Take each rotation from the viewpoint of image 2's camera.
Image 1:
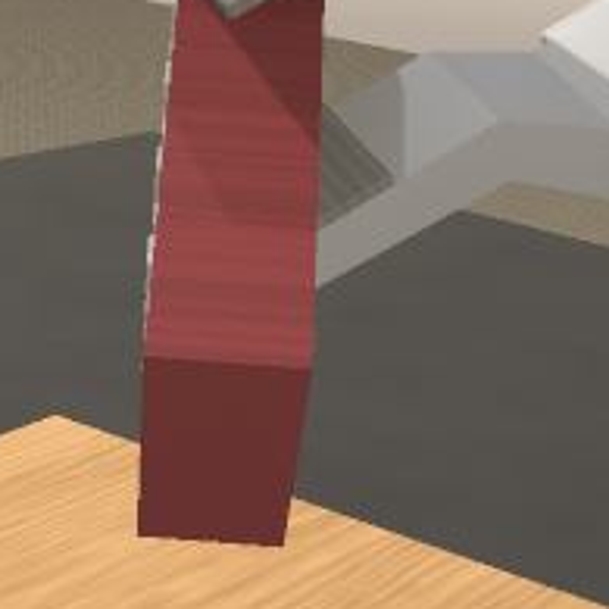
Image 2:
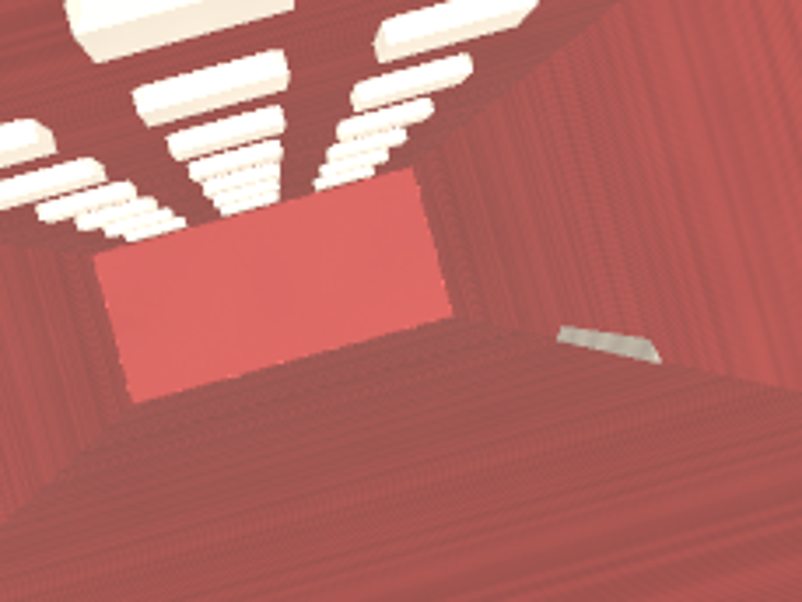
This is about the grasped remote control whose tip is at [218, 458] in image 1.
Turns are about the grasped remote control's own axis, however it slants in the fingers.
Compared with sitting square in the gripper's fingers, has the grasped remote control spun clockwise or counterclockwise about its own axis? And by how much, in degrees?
15 degrees counterclockwise
